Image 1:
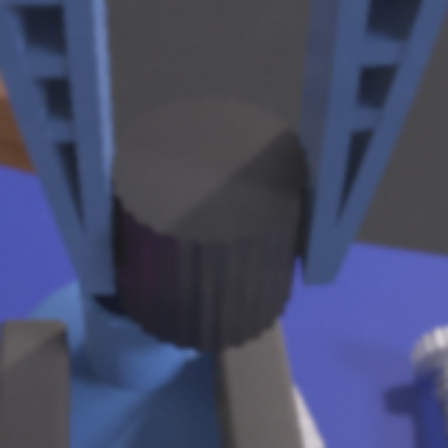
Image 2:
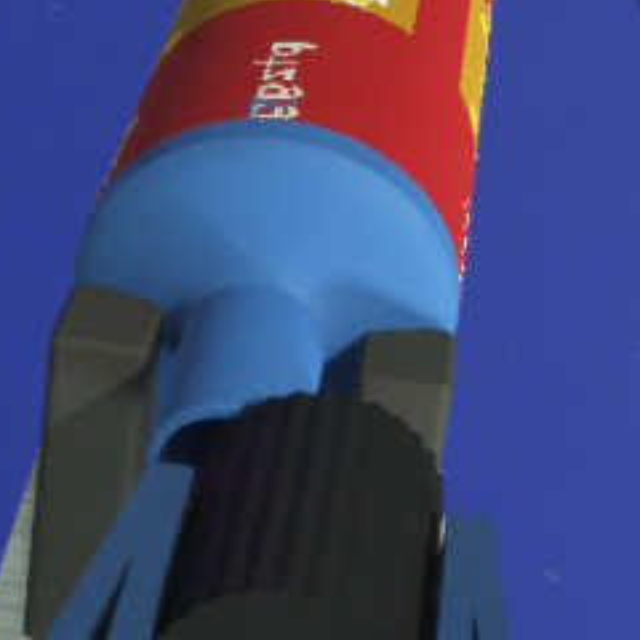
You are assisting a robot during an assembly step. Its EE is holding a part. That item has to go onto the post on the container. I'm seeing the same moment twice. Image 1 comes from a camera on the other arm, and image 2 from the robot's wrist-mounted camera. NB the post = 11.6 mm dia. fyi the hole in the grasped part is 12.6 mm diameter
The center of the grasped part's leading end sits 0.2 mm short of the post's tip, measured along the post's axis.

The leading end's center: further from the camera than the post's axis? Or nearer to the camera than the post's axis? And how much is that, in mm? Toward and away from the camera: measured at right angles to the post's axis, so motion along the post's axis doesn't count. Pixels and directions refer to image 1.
0.1 mm nearer
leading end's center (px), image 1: (205, 280)
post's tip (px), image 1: (133, 281)
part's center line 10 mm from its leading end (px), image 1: (207, 224)
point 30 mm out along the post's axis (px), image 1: (122, 82)
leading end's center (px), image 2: (321, 489)
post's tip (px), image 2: (221, 469)
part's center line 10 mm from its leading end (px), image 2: (302, 591)
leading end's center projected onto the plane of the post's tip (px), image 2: (321, 488)
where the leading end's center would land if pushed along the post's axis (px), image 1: (205, 281)
